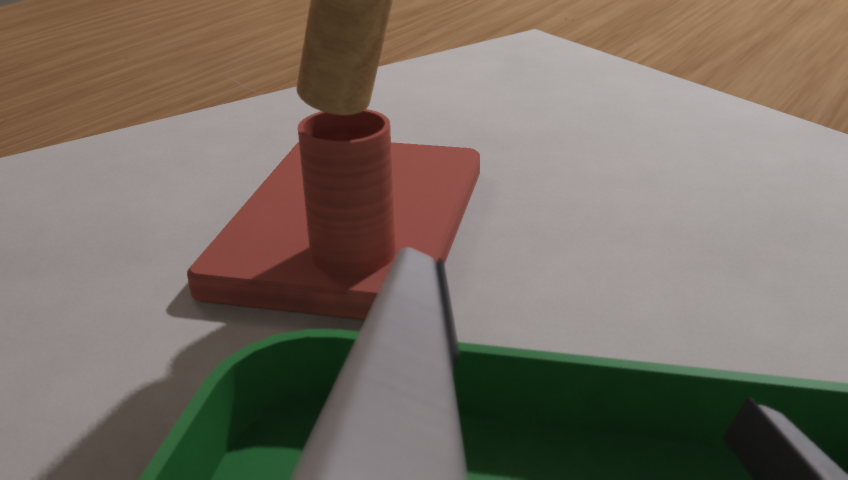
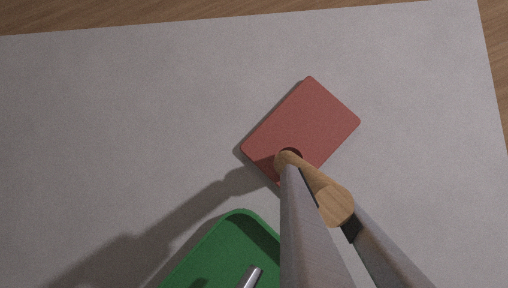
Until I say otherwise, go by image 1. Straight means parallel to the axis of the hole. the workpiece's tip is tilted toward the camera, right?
no
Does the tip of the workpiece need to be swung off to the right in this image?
Yes.
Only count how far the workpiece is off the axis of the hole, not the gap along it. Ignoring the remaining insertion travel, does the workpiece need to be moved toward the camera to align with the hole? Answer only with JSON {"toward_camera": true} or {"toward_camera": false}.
{"toward_camera": false}
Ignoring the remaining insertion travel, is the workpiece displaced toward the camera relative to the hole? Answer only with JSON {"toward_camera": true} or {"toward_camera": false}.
{"toward_camera": true}
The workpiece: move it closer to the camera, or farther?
Farther
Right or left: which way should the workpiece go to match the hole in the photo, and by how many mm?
Right, 1.8 mm
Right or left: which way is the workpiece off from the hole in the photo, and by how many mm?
Left, 1.8 mm
